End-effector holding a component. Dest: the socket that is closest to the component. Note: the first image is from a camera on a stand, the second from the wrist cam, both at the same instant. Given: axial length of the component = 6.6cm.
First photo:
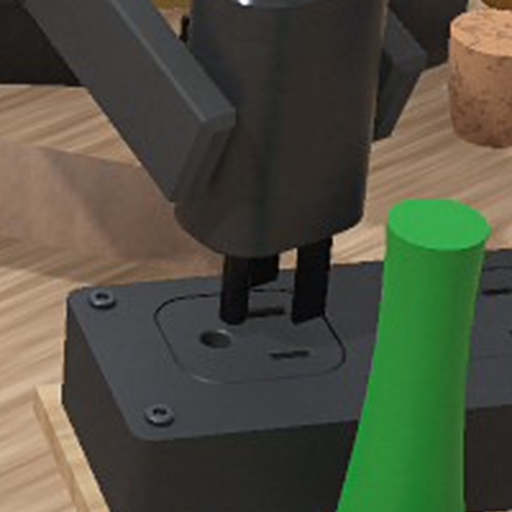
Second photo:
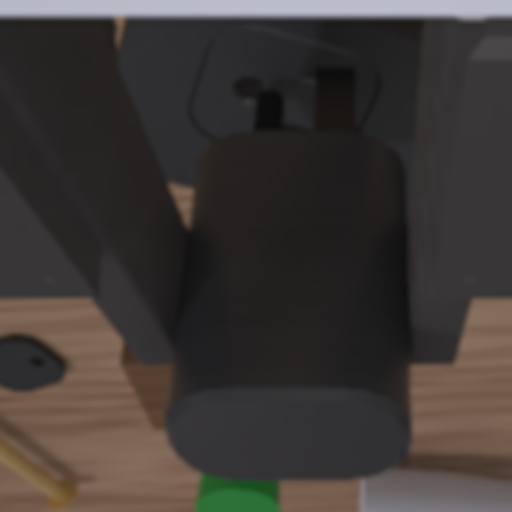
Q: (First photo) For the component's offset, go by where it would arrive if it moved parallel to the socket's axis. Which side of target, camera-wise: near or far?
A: Far.
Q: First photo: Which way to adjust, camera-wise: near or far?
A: Near.
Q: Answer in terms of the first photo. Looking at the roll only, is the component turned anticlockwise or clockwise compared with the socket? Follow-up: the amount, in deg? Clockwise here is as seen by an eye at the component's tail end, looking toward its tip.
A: 20° anticlockwise
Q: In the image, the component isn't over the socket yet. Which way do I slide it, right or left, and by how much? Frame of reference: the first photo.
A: Left, 1.4 mm
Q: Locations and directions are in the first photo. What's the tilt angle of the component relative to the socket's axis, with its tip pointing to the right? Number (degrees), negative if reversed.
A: 0
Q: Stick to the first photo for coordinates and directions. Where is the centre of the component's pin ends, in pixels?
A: x=260, y=310
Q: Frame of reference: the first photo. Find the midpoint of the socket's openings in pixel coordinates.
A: x=249, y=335
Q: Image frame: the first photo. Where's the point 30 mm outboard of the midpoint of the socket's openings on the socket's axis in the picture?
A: x=263, y=182
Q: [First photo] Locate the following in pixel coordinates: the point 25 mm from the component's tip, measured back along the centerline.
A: x=272, y=183
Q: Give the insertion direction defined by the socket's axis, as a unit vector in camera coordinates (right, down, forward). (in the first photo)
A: [-0.02, 0.90, 0.45]
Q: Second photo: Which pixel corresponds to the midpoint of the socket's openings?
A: x=283, y=99
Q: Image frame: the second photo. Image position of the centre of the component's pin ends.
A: x=306, y=97
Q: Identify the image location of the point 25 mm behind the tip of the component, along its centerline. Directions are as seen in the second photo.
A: x=300, y=210
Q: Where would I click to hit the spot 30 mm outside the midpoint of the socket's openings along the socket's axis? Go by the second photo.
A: x=274, y=233
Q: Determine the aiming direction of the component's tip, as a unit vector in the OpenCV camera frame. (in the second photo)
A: [0.00, -0.79, 0.61]
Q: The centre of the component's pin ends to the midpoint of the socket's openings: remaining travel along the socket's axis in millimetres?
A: 2.4 mm
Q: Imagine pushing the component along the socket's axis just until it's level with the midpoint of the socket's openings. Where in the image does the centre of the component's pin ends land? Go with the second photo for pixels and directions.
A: x=306, y=88
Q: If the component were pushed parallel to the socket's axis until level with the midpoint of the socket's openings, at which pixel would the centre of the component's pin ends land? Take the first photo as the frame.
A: x=259, y=321
